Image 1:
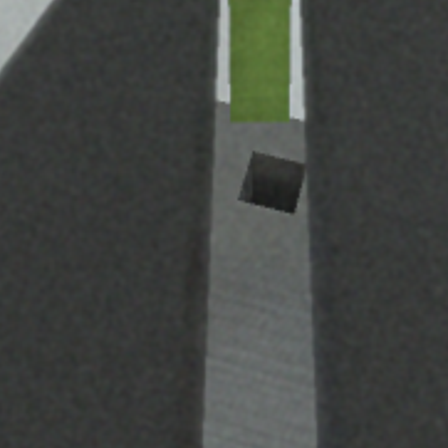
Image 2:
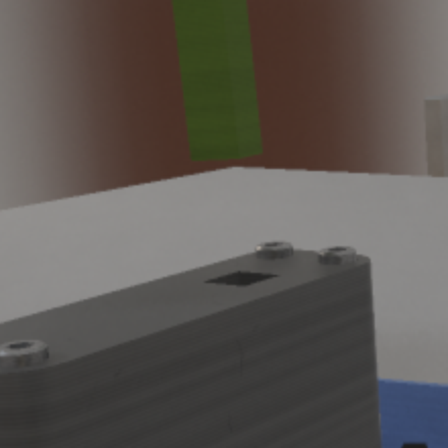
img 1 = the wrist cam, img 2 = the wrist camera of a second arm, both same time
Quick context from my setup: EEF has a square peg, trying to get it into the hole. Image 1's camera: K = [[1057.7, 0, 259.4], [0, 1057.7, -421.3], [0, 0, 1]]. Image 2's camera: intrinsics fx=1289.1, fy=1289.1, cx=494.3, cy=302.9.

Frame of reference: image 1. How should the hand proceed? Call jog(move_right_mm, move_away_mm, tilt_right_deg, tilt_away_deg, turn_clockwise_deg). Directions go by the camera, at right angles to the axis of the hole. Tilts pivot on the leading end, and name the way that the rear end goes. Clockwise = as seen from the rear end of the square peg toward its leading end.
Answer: jog(2.2, 1.8, 1, 2, 15)
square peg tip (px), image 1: [259, 96]
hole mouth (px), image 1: [273, 182]
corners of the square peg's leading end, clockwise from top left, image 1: [231, 72], [288, 72], [289, 122], [230, 122]
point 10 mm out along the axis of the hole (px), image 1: [274, 130]
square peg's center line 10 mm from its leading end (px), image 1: [259, 42]
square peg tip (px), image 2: [227, 157]
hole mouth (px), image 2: [241, 278]
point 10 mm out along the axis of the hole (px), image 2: [235, 213]
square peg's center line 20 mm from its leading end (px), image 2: [212, 20]
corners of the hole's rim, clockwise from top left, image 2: [201, 282], [238, 271], [280, 275], [244, 286]
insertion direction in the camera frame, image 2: [0.04, 0.97, 0.23]
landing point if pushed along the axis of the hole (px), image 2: [237, 275]
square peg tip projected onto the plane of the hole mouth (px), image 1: [257, 192]
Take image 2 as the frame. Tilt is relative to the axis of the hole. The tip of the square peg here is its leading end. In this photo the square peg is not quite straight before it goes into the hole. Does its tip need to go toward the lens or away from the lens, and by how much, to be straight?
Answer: Away from the lens, 2°
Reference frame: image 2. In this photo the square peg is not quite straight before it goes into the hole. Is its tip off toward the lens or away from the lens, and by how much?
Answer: Toward the lens, 2°
